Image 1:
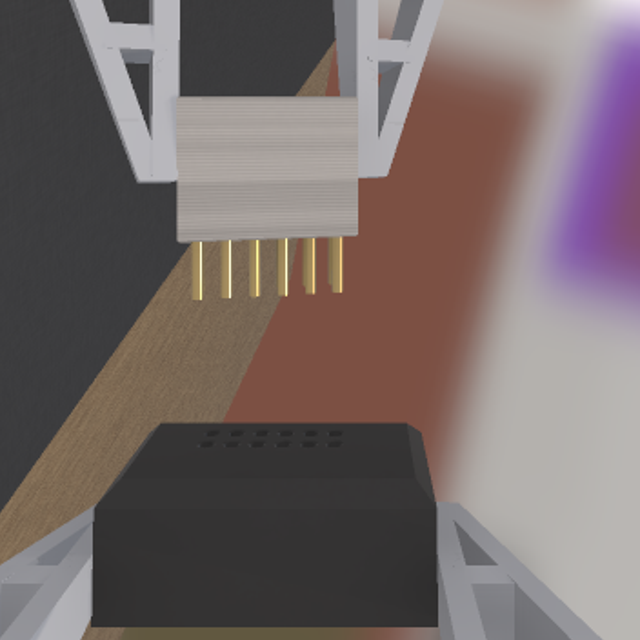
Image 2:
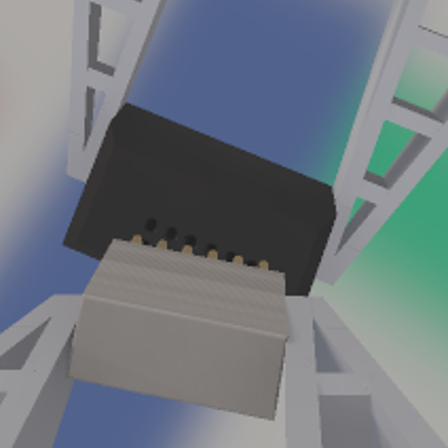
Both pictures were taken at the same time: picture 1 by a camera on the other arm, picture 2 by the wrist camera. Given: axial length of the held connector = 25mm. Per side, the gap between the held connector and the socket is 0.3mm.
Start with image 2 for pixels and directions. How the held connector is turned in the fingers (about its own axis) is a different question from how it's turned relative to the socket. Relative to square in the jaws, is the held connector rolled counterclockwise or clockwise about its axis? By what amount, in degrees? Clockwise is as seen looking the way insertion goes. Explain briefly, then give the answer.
Across its leading end, its midline runs from [134, 254] to [261, 279]
Square in the fingers, that would run from [132, 267] to [262, 266]
So it's rolled about 10° clockwise
=> Clockwise, 10°
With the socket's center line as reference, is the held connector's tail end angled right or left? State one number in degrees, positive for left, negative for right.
0
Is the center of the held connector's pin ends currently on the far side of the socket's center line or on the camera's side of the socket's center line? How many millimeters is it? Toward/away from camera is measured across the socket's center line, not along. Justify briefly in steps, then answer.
Image 2: leading end at [197, 267], socket at [196, 257]
Image 1: leading end at [268, 290], socket at [272, 437]
Let g be the gap along the axis, d the offset away from image 2's camera, and s the offset to the right in image 2
s ≈ 0.5 mm
In image 2 it looks 1.1 mm out along the axis: 0.39 g + 0.92 d = 1.1
In image 1 it looks 17.1 mm out along the axis: 0.92 g + 0.39 d + 0.01 s = 17.1
Solving: g = 22.0 mm, d = -8.1 mm
=> Camera's side, 8.1 mm
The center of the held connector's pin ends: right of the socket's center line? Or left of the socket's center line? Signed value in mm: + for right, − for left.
0.5
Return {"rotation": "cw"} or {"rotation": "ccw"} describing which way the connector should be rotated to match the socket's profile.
{"rotation": "cw"}
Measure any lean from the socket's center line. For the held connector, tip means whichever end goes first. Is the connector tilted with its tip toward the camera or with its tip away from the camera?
It's tilted 4° with its tip away from the camera.
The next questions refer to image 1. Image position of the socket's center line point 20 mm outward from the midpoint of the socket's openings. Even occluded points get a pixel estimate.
[272, 292]
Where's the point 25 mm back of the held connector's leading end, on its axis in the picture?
[268, 96]
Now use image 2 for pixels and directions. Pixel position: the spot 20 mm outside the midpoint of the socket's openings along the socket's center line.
[180, 321]
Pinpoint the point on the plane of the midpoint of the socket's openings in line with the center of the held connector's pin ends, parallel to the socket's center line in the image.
[212, 206]
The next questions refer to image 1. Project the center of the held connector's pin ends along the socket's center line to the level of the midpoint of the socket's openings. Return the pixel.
[267, 466]
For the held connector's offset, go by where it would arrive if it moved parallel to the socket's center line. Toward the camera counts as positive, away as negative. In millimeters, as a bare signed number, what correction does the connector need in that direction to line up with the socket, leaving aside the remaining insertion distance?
-8.3
